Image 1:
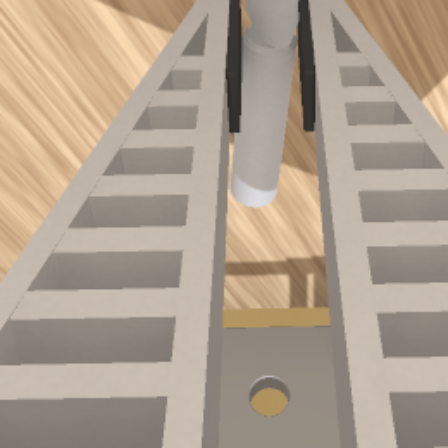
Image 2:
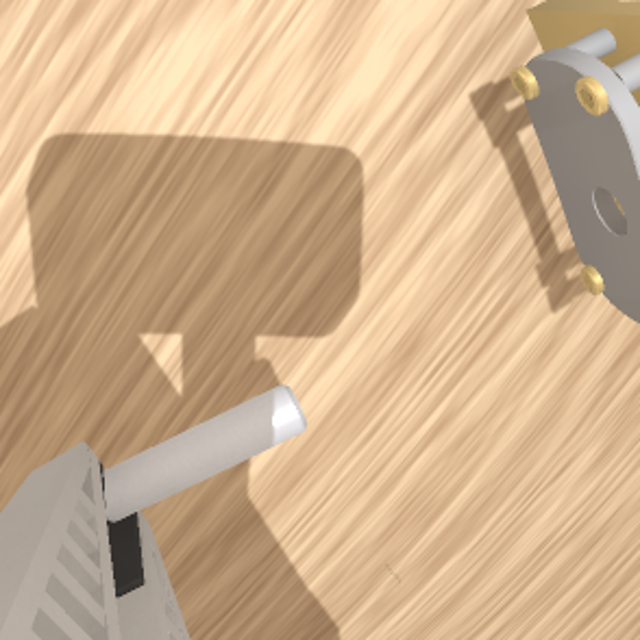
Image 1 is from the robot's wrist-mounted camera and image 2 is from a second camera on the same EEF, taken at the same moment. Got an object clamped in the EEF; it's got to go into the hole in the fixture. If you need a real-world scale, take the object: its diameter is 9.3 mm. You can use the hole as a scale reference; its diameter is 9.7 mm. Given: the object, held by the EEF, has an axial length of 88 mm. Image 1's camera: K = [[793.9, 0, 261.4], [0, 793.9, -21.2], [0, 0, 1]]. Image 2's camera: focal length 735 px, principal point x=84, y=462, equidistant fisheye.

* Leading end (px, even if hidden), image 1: x=253, y=191
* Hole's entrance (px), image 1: x=269, y=395
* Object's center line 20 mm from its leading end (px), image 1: x=261, y=118
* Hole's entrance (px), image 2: x=609, y=212
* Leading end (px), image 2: x=298, y=405
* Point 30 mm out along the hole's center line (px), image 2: x=485, y=285
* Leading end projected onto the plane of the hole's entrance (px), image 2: x=612, y=220
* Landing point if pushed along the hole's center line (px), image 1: x=262, y=396

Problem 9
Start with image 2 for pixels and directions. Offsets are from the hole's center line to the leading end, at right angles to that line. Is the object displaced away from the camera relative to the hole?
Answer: Yes

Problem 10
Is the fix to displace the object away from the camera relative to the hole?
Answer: No

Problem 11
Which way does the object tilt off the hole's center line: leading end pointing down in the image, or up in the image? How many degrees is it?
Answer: 4 degrees down

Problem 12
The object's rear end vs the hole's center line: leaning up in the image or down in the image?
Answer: Up

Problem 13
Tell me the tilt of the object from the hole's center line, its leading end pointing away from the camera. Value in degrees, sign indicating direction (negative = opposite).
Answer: 5
